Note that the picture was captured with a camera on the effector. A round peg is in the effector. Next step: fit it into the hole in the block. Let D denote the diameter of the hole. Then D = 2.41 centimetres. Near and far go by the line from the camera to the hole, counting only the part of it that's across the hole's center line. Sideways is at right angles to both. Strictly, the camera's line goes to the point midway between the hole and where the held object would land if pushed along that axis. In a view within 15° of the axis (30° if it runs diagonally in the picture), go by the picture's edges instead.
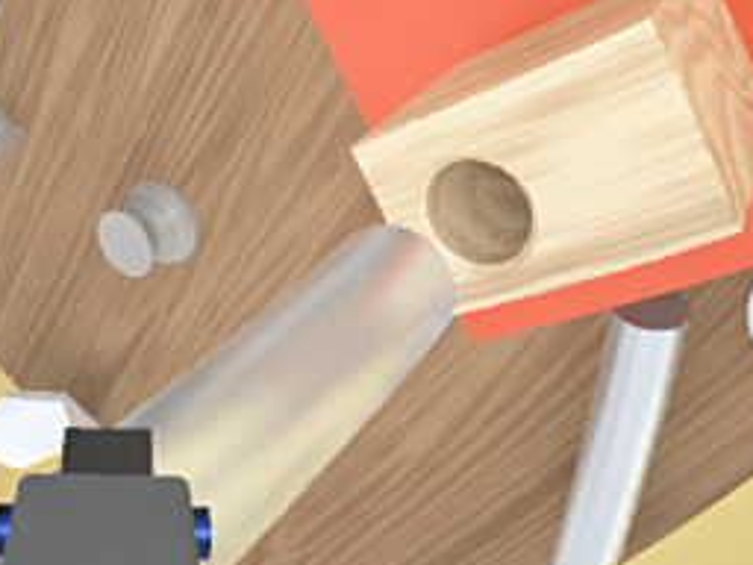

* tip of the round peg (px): [394, 285]
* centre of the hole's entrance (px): [474, 217]
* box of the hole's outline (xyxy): [422, 162, 529, 269]
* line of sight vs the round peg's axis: 37 deg
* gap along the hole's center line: 0.0346 m
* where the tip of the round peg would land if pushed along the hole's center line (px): [472, 203]
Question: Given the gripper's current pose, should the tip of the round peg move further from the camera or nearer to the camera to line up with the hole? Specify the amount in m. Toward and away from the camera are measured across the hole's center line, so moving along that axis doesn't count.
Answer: 0.0021 m further
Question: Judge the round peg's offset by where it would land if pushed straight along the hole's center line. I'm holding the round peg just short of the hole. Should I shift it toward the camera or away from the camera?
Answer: I should shift it away from the camera.
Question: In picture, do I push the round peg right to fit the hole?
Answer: Yes
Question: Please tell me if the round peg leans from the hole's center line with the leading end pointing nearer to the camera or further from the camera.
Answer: further
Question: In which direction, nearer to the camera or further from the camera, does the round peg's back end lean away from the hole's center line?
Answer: nearer
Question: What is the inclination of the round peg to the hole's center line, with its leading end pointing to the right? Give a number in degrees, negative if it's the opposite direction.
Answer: 0
